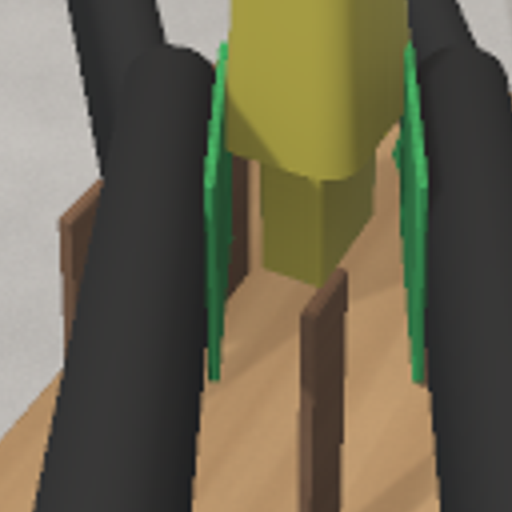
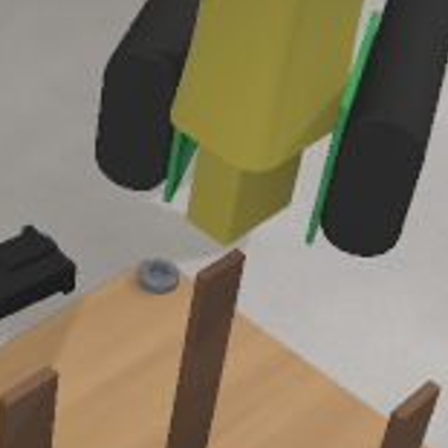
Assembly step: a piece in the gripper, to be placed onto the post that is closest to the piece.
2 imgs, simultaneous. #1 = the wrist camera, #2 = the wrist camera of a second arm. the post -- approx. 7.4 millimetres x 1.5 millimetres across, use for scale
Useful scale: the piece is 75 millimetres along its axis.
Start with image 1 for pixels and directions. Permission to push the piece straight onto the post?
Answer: No. Shift the piece 1 mm to the right and 1 mm away from the viewer. Then slide it straight on.
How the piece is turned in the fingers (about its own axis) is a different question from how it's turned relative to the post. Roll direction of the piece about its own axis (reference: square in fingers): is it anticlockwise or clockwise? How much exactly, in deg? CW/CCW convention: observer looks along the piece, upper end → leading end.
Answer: 26.3 degrees clockwise
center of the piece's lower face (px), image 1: (319, 241)
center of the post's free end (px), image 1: (325, 288)
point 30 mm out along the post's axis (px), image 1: (331, 25)
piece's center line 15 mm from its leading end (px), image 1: (319, 106)
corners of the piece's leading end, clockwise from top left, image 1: (317, 195), (376, 213), (321, 291), (259, 270)
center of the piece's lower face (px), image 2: (238, 212)
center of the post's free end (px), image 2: (221, 261)
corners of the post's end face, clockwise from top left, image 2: (196, 270), (237, 245), (246, 252), (206, 277)
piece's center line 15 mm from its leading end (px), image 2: (259, 111)
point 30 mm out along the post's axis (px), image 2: (261, 49)
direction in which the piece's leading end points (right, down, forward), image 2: [-0.10, 0.78, 0.62]
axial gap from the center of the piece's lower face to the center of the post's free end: 7 mm
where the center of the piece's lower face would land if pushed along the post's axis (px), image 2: (229, 256)
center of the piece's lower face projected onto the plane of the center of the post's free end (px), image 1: (318, 298)
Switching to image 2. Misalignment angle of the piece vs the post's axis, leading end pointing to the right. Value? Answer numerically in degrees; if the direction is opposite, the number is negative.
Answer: -0.8
